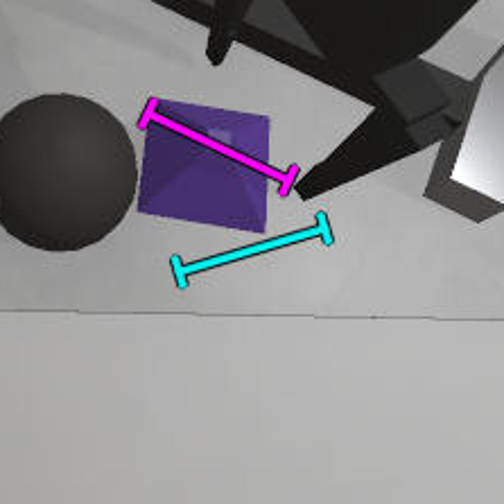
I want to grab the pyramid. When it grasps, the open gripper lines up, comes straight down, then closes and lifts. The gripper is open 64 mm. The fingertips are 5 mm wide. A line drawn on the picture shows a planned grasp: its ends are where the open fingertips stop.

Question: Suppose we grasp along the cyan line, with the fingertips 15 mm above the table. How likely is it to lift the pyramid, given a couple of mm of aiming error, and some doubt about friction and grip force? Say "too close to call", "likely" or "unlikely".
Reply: unlikely
